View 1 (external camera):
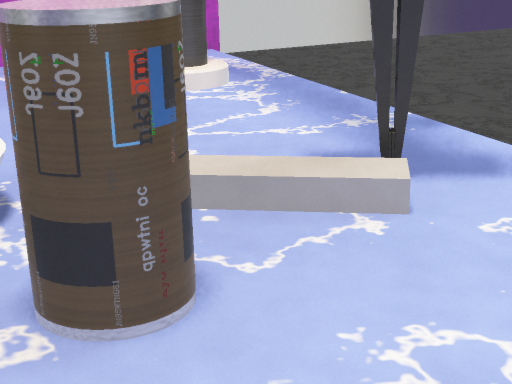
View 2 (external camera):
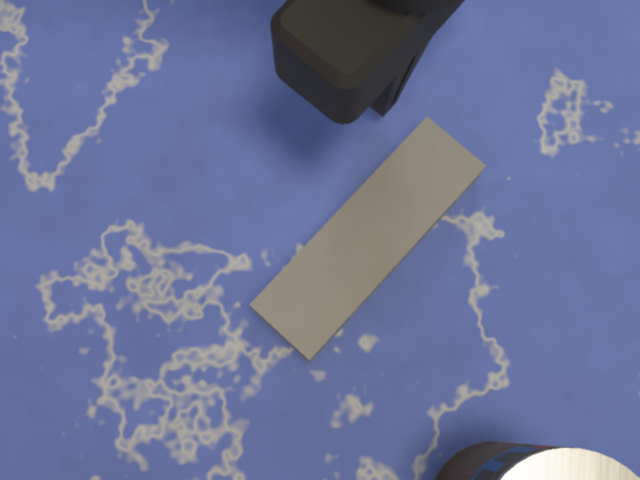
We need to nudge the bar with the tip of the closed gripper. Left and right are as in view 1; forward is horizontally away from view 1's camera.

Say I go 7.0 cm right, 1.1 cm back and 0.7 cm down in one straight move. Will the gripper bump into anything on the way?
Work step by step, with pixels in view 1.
Path of the gripper's tip: [390, 157] to [509, 171]
Height above the table: 1.3 cm to 0.6 cm
Nothing is in the way.
Answer: No
